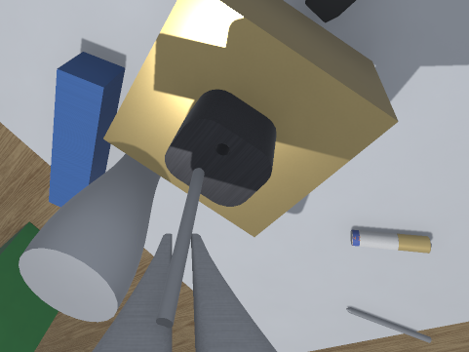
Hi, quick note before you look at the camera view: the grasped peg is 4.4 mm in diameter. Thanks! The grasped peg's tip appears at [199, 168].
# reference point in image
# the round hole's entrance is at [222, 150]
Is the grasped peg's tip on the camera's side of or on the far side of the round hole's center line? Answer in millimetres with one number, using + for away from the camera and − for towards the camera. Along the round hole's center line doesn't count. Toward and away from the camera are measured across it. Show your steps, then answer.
Leading end at [199, 168], round hole at [222, 150]
Gap along the axis ≈ 1.1 mm
Pushed straight in, it lands at [200, 166]
Its miss has a component of 23.4 px away from the camera
Scale that way ≈ 2.06 px/mm
Offset = 23.4 / 2.06 = 11.4 mm
Answer: 11.4

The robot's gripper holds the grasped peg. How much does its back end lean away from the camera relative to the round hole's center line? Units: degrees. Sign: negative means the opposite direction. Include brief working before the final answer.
If it were straight, the grasped peg would be seen about 40° from end-on
It's seen about 39° from end-on
Its back end leans 40 - 39 = 1° towards the camera, so its leading end points away from the camera
Answer: -1

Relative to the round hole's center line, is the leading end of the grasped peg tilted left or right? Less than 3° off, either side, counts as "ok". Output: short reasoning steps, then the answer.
Leading end at [199, 168]
50 mm back along its center line: [174, 279]
If it were straight, that would be at [156, 275]
The difference has a component of 17.8 px right
At about 3.64 px/mm, that's 17.8 / 3.64 = 4.9 mm
Its back end leans asin(4.9 / 50) = 6° that way, so its leading end points left
Answer: Left
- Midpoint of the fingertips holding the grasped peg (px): [181, 236]
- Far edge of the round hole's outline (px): [220, 155]
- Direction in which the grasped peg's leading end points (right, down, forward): [0.20, -0.52, 0.83]
